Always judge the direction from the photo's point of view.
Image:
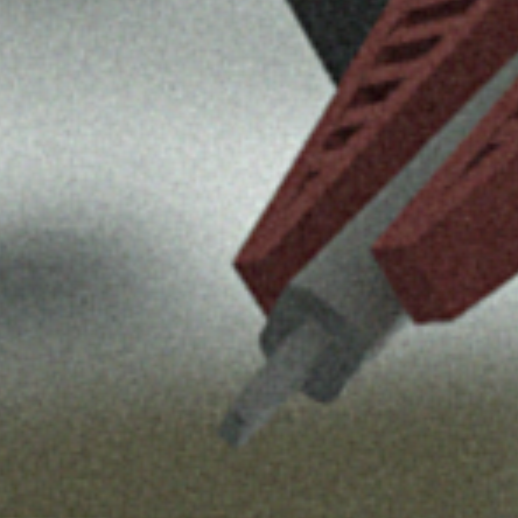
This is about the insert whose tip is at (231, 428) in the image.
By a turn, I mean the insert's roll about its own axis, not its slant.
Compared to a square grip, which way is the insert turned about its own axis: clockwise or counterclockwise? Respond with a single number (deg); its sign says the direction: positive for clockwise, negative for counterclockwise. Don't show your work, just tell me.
-31.9
